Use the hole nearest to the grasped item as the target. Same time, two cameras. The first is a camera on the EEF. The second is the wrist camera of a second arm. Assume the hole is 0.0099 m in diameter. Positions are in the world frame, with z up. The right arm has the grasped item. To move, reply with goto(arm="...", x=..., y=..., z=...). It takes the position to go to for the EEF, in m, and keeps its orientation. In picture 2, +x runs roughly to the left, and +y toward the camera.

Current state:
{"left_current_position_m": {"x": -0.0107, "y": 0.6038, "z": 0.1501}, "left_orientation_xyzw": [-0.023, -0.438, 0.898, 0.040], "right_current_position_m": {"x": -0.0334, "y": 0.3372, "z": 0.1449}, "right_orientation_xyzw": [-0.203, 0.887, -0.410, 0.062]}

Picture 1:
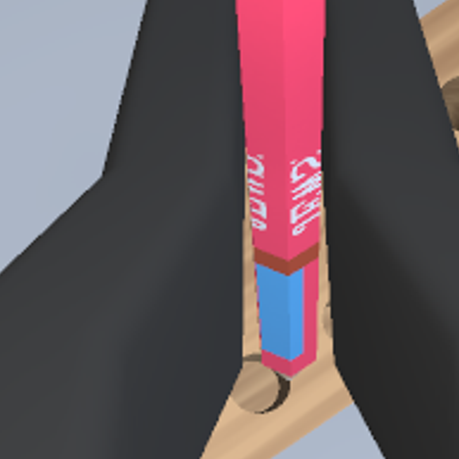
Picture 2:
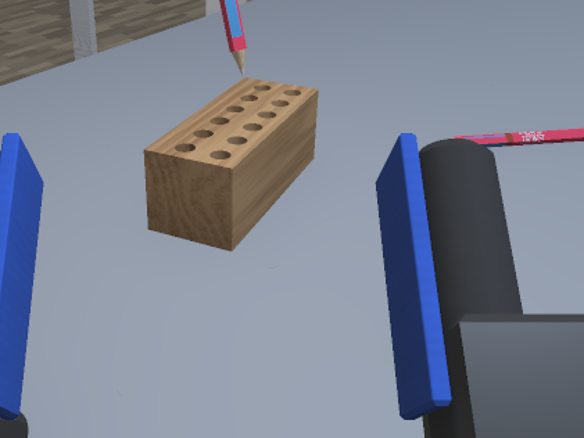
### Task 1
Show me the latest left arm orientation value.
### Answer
[-0.023, -0.438, 0.898, 0.040]
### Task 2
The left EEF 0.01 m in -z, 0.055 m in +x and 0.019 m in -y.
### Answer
goto(arm="left", x=0.0443, y=0.5848, z=0.1401)
